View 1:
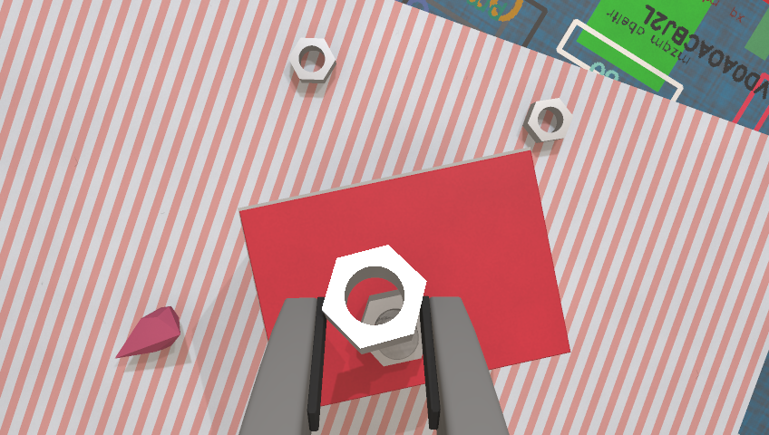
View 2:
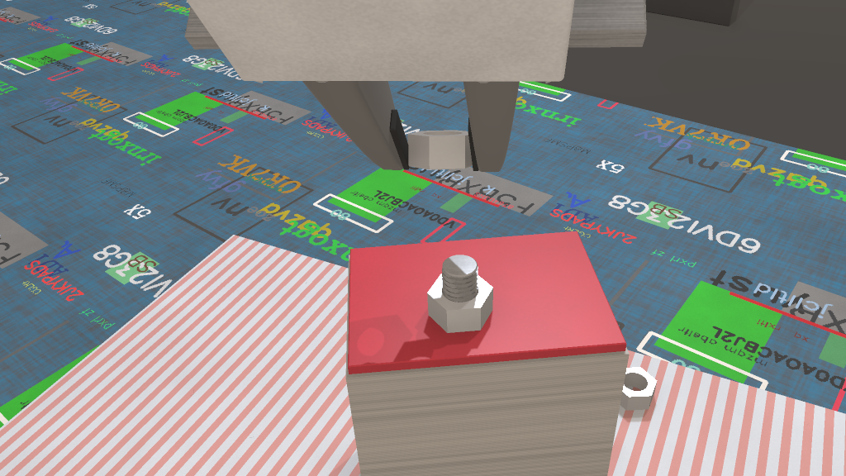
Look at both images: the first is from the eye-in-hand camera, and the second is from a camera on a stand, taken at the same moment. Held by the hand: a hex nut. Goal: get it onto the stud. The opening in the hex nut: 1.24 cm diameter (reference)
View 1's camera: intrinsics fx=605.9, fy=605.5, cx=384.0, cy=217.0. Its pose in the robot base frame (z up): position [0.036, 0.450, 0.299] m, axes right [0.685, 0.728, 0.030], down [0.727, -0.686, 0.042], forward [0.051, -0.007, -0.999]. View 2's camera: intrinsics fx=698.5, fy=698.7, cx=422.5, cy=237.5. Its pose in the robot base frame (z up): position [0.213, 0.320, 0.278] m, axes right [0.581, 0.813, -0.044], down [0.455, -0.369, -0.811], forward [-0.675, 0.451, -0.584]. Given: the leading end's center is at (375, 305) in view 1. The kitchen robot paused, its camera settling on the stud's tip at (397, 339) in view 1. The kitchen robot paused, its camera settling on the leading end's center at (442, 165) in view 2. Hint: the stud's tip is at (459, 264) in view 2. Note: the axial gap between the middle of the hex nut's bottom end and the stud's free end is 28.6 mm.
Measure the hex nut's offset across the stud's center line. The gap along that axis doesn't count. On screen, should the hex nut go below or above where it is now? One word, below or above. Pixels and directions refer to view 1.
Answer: below

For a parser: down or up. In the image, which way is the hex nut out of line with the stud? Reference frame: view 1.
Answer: up

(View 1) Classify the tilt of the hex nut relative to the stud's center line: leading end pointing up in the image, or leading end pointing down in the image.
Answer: down

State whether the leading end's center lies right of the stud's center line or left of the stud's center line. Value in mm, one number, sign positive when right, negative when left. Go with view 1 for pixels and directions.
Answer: -6

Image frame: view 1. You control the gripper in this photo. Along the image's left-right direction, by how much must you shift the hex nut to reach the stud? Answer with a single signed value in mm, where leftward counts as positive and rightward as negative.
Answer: -6 mm
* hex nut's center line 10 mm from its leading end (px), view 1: (374, 295)
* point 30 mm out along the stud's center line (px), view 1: (404, 372)
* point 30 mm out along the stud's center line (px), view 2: (458, 186)
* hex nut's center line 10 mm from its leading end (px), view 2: (442, 133)
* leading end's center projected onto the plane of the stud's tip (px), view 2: (445, 237)
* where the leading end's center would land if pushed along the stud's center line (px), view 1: (373, 285)

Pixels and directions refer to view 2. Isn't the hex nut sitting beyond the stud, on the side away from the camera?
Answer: Yes
